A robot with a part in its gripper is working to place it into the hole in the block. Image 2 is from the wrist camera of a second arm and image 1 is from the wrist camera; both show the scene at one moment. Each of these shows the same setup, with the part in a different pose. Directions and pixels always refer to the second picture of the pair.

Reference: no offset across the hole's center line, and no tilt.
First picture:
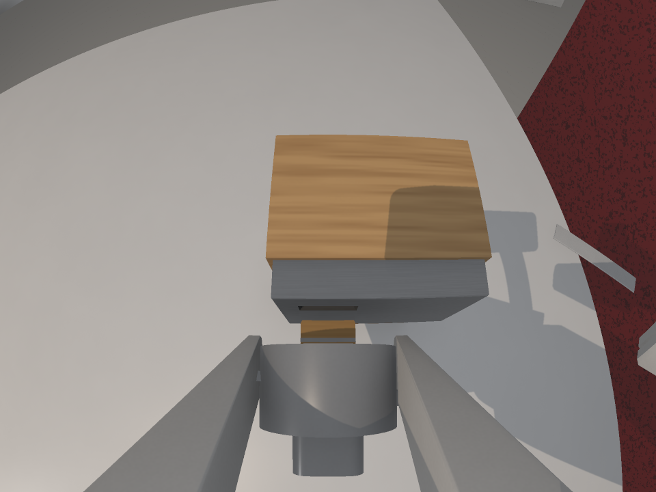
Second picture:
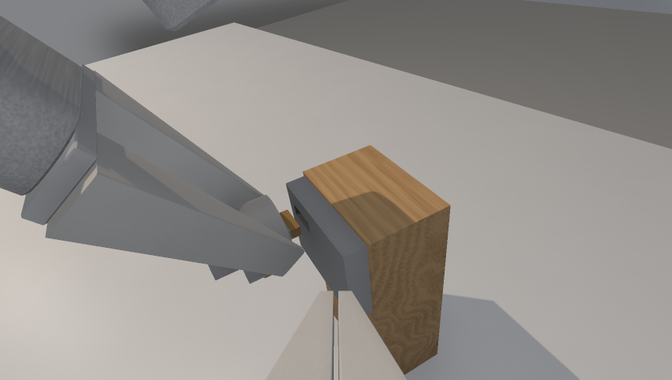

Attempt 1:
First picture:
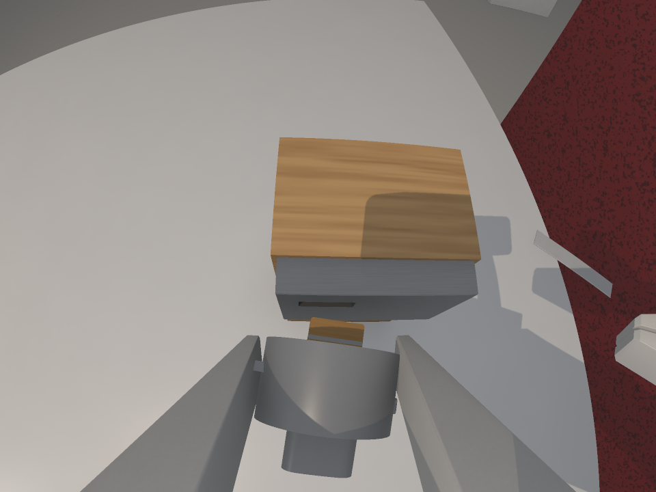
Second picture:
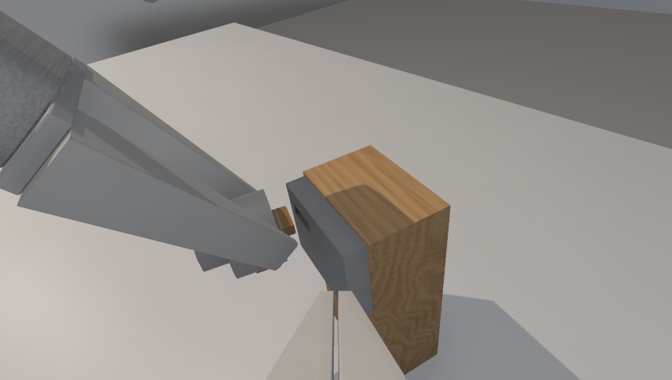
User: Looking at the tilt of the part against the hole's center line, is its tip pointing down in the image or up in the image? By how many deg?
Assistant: Down, 5 deg
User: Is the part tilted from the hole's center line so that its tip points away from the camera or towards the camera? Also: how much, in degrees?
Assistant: Towards, 6 deg
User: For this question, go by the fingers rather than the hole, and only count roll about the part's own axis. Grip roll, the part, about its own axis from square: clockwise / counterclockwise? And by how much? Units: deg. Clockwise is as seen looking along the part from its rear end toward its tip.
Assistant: Clockwise, 5 deg
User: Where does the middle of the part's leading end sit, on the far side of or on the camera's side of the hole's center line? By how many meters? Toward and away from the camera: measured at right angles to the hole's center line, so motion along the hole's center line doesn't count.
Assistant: Camera's side, 0.0058 m
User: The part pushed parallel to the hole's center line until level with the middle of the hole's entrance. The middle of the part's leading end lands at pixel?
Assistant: (302, 214)

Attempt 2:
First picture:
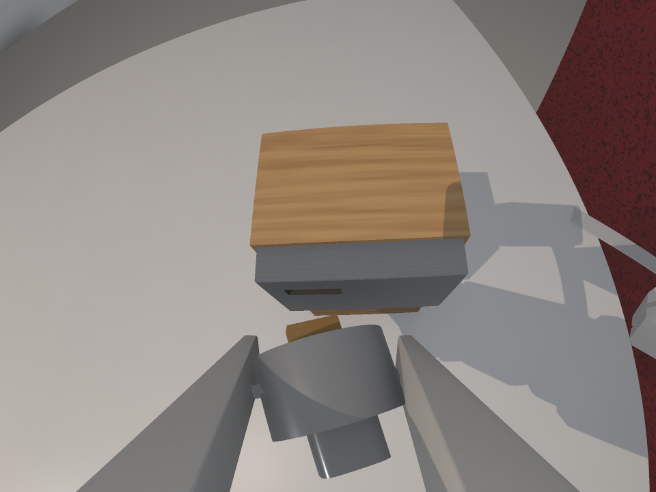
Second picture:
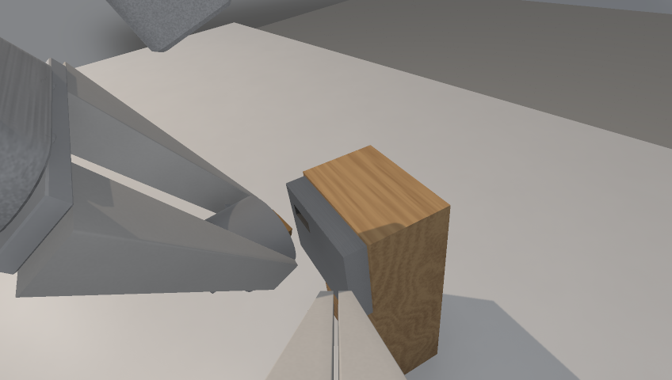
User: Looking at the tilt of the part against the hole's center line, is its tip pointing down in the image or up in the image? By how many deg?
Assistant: Up, 8 deg
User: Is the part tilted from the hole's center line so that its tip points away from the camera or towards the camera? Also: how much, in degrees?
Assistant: Away, 16 deg
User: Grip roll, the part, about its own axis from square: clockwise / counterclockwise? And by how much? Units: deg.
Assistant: Clockwise, 9 deg
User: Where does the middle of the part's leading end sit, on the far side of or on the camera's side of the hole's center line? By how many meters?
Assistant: Camera's side, 0.0018 m
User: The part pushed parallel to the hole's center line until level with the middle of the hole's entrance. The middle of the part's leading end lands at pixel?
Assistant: (300, 213)

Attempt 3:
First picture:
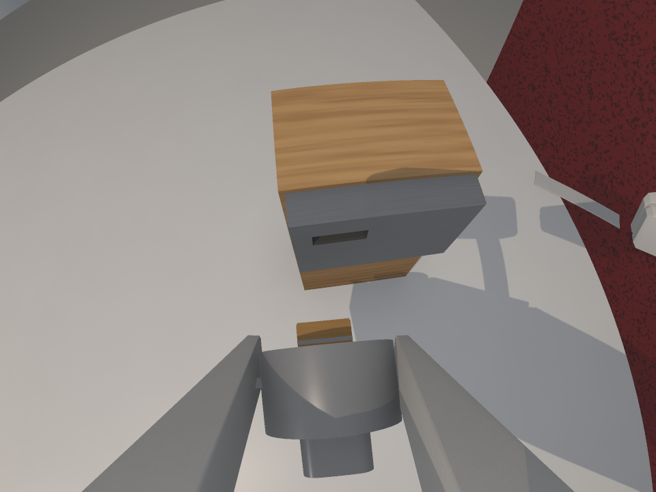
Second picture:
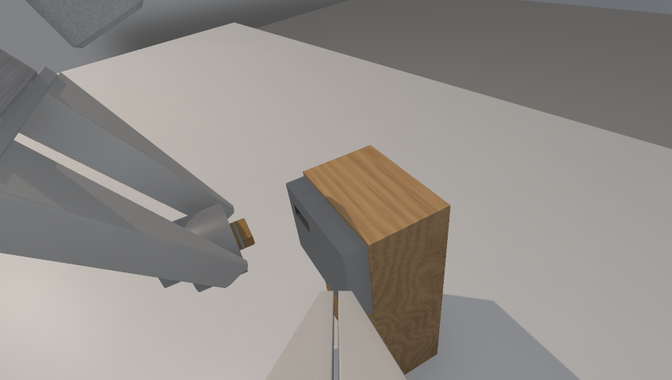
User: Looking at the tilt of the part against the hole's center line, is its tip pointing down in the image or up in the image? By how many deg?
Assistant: Down, 1 deg
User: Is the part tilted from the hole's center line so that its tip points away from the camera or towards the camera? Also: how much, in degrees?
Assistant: Towards, 2 deg
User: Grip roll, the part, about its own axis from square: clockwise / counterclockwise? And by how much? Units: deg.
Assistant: 0 deg
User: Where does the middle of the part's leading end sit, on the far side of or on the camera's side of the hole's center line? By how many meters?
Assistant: Far side, 0.0079 m
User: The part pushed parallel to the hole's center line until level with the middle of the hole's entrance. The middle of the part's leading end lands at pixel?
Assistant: (295, 211)

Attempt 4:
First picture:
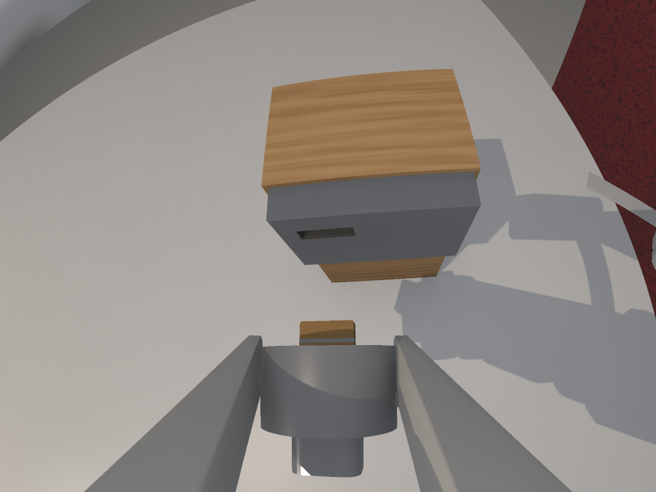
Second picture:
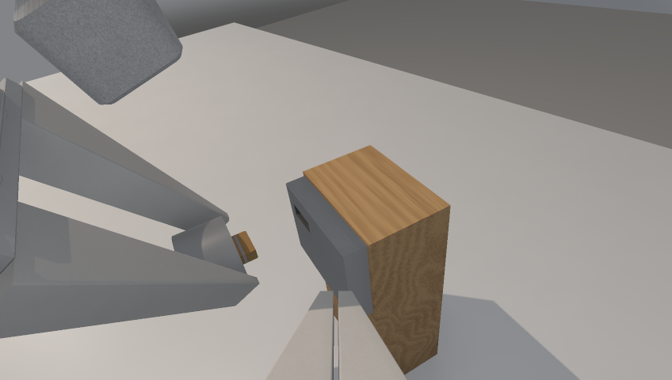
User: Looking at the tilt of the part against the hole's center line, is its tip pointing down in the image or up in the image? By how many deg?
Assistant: 0 deg
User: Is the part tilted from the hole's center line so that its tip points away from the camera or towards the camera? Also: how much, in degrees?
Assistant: 0 deg
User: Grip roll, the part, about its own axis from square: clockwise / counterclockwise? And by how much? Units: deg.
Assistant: Counterclockwise, 10 deg
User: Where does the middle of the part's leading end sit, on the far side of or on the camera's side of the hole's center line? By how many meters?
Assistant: Far side, 0.0014 m
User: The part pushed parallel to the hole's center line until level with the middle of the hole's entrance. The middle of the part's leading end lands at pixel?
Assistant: (302, 221)

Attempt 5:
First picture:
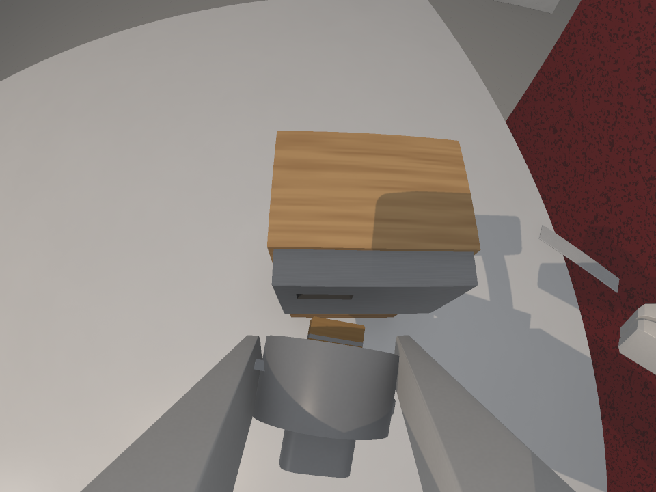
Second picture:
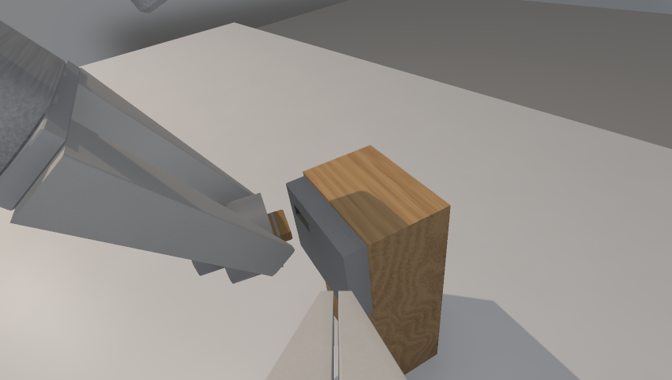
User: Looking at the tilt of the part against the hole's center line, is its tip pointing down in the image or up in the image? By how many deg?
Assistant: Down, 6 deg
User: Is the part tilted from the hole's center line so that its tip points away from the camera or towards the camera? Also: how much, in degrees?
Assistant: Towards, 7 deg
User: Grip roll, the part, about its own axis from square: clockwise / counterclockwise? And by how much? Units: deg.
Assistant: Clockwise, 9 deg
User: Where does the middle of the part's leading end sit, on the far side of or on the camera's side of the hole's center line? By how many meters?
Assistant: Camera's side, 0.0057 m
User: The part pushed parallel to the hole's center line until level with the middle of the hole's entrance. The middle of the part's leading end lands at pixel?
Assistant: (303, 216)
